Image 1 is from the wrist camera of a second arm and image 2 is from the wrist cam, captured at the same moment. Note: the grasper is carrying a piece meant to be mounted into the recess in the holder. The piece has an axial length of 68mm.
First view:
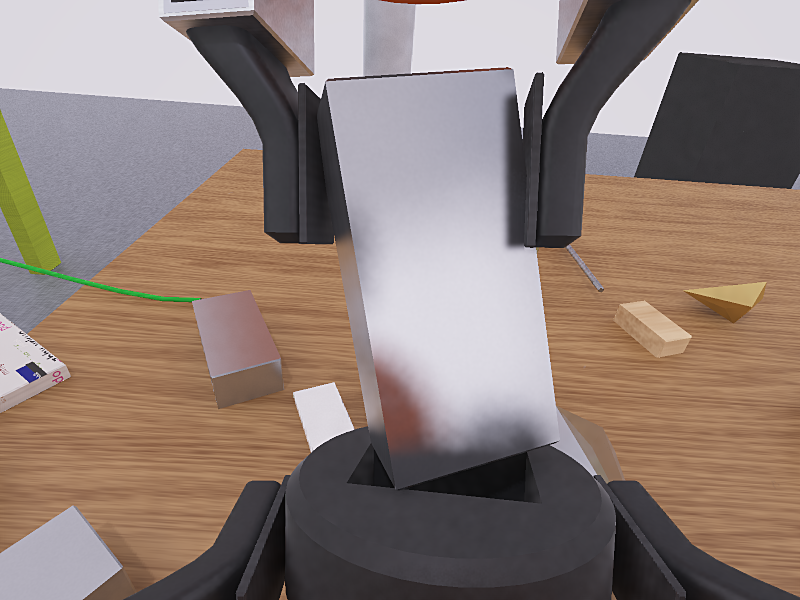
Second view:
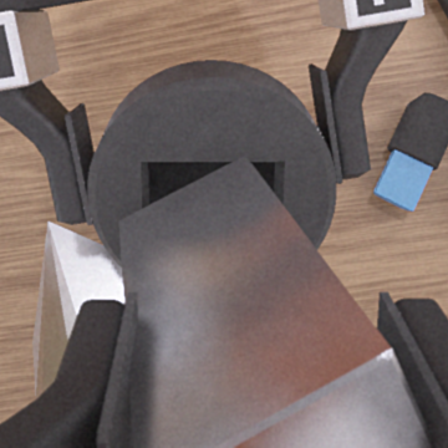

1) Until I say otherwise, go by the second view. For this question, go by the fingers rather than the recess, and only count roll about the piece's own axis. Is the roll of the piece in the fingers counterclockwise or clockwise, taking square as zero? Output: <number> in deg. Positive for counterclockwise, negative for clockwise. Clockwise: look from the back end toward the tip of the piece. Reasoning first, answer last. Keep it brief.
Across its tip, its midline runs from (142, 255) to (260, 193)
Square in the fingers, that would run from (135, 230) to (266, 219)
So it's rolled about 25° counterclockwise
Answer: 25

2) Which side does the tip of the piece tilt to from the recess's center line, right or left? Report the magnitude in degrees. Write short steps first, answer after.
Tip at (201, 224)
50 mm back along its center line: (260, 378)
If it were straight, that would be at (201, 406)
The difference has a component of 59.9 px right
At about 6.86 px/mm, that's 59.9 / 6.86 = 8.7 mm
Its back end leans asin(8.7 / 50) = 10° that way, so its tip points left
Answer: 10° left

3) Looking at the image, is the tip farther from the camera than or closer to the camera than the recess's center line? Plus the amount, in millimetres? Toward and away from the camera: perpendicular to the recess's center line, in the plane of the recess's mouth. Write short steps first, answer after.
The second view: tip at (201, 224), recess at (212, 205)
The first view: tip at (459, 444), recess at (445, 465)
Let g be the gap along the axis, d the offset away from the second view's camera, and s the offset to the right in the second view
s ≈ -2.6 mm
In the second view it looks 4.3 mm out along the axis: 0.49 g + 0.87 d + 0.02 s = 4.3
In the first view it looks 4.1 mm out along the axis: 0.92 g + 0.4 d + 0.02 s = 4.1
Solving: g = 3.1 mm, d = 3.3 mm
Answer: 3.3 mm farther

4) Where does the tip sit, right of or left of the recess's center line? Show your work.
Tip at (201, 224), recess at (212, 205)
Gap along the axis ≈ 3.2 mm
Pushed straight in, it lands at (201, 217)
Its miss has a component of 10.9 px left
Scale that way ≈ 4.22 px/mm
Offset = 10.9 / 4.22 = 2.6 mm
Answer: left

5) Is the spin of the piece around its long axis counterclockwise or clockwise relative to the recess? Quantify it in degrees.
25° counterclockwise

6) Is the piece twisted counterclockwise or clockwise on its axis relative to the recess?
counterclockwise

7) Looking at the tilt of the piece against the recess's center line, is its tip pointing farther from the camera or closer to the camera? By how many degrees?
5° farther

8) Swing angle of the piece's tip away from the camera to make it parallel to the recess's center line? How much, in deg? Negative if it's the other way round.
-5
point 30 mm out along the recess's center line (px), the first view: (450, 312)
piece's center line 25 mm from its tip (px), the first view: (440, 323)
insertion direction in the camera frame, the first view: [-0.03, 1.00, 0.06]
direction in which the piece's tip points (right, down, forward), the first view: [0.16, 0.98, 0.12]
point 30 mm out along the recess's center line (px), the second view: (215, 286)
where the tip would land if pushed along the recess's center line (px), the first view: (458, 459)
